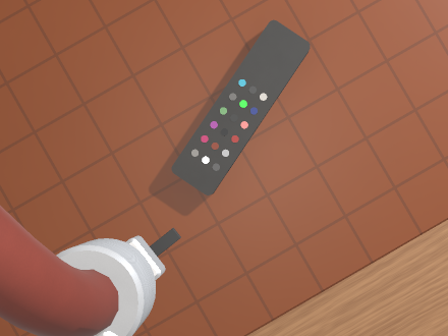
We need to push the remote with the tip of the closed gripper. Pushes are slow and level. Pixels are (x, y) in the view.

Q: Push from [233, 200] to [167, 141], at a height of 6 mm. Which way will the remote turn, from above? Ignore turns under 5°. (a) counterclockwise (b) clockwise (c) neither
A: b
